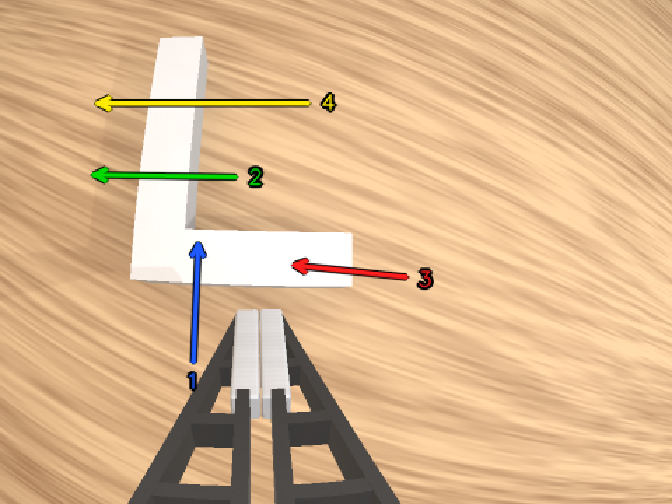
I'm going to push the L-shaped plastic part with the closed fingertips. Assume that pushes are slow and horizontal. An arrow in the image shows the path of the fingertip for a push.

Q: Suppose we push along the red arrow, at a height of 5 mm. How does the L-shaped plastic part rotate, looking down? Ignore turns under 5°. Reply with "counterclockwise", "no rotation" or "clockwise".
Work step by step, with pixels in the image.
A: The push goes from (406, 277) to (294, 265).
In the image, it goes mostly left.
The center of mass is at (205, 191). Projected to the push's height, it's at (206, 195).
The push's line passes below the center of mass.
Pushing left, below the center of mass, turns it clockwise.
Answer: clockwise
